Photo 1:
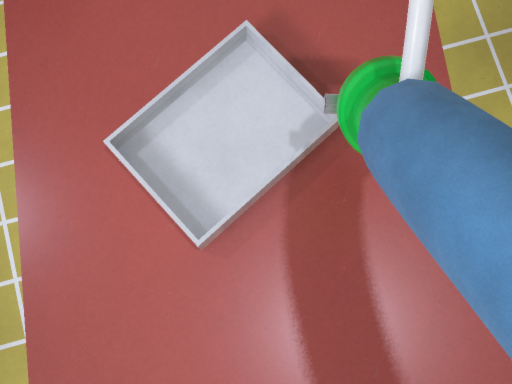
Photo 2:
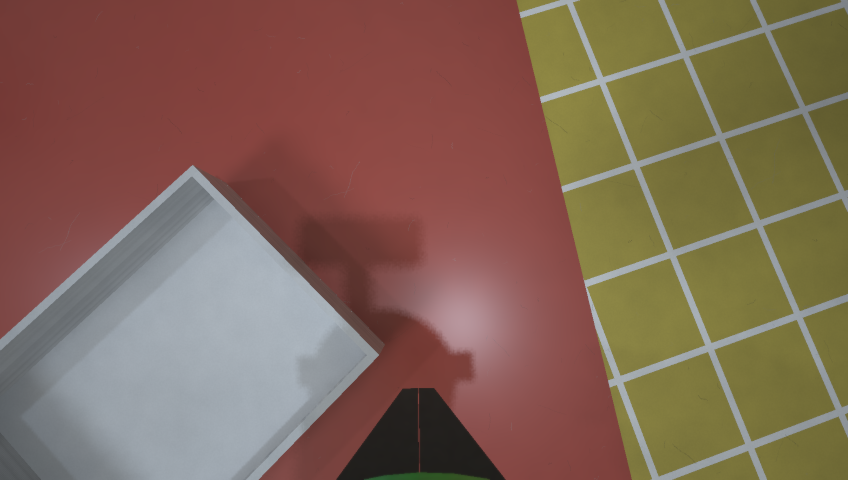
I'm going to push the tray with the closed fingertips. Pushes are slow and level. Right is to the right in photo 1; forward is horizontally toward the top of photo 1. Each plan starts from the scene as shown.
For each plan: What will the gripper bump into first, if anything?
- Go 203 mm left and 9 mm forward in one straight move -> Nothing
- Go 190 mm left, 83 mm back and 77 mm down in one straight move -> The tray
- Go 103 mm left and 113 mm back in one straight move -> Nothing
